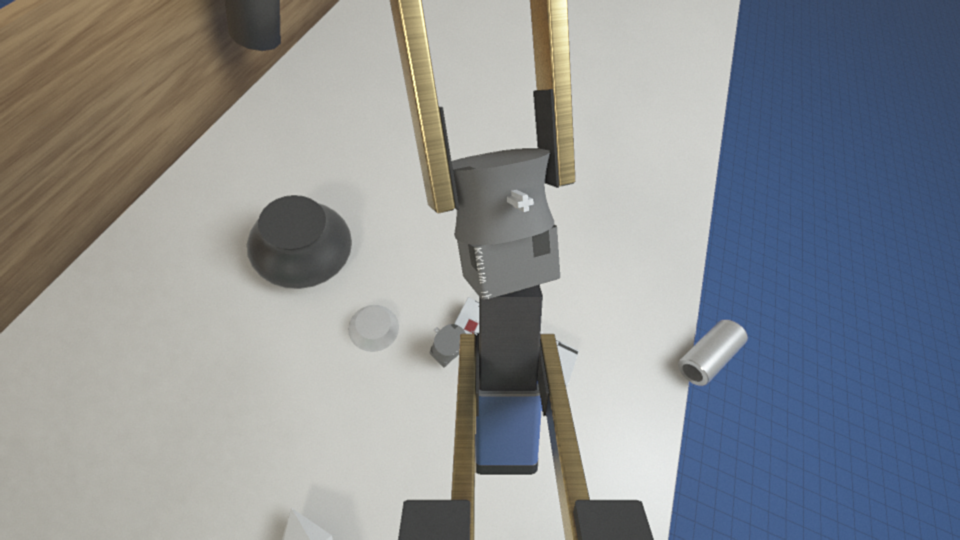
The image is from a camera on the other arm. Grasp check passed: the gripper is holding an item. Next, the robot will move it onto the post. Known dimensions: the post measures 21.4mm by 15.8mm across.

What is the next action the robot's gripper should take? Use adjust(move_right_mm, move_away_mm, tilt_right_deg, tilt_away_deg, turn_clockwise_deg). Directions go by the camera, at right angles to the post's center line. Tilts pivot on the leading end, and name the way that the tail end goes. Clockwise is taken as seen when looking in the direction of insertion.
adjust(0.0, -0.2, 8, 1, 19)
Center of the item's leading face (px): [509, 277]
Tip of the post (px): [509, 286]
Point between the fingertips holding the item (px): [502, 195]
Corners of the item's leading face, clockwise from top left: [461, 275], [533, 257], [562, 278], [482, 301]
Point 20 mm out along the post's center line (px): [511, 232]
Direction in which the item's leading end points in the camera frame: [0.13, 0.91, 0.40]
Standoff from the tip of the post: 3.6 mm
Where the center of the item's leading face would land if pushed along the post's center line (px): [509, 286]
